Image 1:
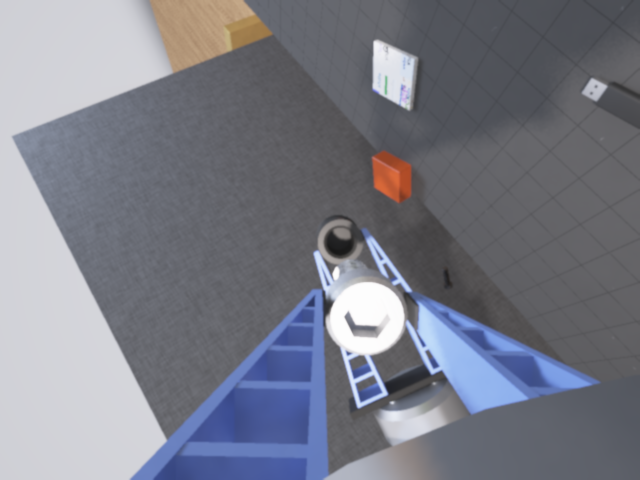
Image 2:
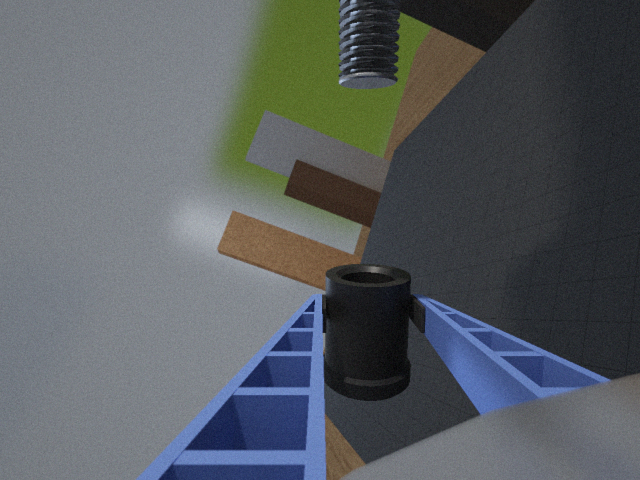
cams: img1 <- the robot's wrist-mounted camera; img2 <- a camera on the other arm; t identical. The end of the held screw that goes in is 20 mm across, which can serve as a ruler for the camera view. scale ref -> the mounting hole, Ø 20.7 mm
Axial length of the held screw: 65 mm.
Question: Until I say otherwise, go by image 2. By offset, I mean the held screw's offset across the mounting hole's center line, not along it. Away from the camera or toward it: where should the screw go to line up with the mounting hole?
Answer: Away from it
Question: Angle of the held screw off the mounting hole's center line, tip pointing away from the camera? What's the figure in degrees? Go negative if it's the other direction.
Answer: 2
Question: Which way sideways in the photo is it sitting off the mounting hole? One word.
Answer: left
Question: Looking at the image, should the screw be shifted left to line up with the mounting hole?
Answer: No
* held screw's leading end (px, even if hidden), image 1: (351, 276)
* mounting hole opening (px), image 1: (340, 242)
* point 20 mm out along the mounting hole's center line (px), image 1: (342, 245)
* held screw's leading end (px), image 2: (367, 83)
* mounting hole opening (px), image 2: (367, 274)
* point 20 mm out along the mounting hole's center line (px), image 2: (368, 223)
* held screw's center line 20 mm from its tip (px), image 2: (369, 16)
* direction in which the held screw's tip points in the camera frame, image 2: [0.01, 0.98, 0.21]
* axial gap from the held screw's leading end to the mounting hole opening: 68.0 mm
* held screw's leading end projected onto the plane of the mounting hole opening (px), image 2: (363, 282)
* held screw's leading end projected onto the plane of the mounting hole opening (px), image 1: (343, 256)
